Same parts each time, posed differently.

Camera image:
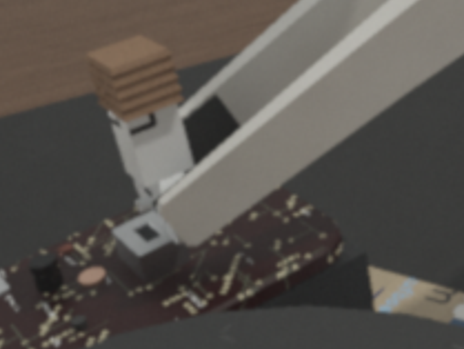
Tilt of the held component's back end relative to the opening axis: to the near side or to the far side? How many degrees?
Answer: 4.9 deg to the far side
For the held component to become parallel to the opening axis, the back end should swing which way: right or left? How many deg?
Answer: 1.3 deg right
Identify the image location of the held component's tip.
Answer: (179, 237)
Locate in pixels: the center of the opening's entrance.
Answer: (147, 231)

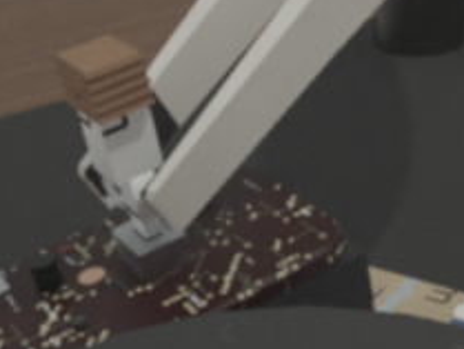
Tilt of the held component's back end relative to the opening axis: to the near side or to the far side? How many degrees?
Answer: 0.0 deg
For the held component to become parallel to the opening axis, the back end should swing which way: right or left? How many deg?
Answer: 0.0 deg
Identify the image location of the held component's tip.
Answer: (146, 231)
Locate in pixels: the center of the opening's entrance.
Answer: (147, 231)

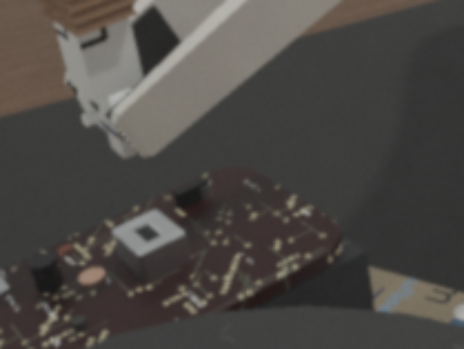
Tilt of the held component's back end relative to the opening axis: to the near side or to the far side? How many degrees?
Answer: 4.1 deg to the near side
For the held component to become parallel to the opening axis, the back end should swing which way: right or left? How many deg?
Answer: 0.9 deg left
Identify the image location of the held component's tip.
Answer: (125, 151)
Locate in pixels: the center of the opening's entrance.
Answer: (147, 231)

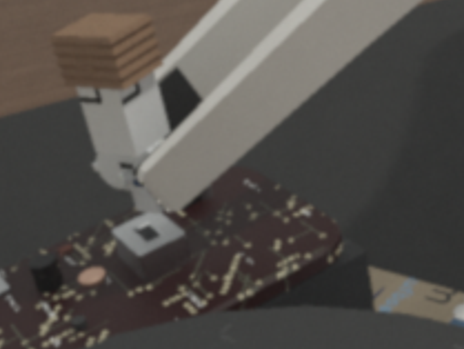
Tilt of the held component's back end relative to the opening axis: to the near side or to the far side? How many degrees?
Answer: 2.7 deg to the far side
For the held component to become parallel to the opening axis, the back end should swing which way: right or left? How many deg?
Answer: 0.7 deg right
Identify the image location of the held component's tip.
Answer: (152, 209)
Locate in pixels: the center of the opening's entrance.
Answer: (147, 231)

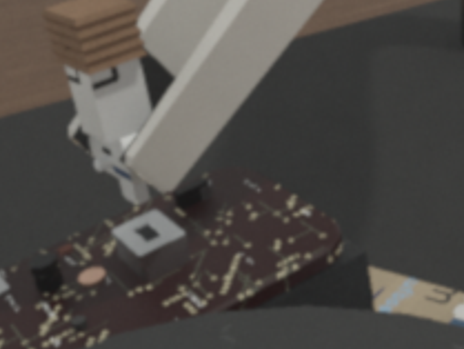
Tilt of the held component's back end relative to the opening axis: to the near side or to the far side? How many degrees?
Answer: 4.5 deg to the far side
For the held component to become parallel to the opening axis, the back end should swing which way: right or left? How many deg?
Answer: 0.8 deg left
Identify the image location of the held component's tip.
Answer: (137, 199)
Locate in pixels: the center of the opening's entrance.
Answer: (147, 231)
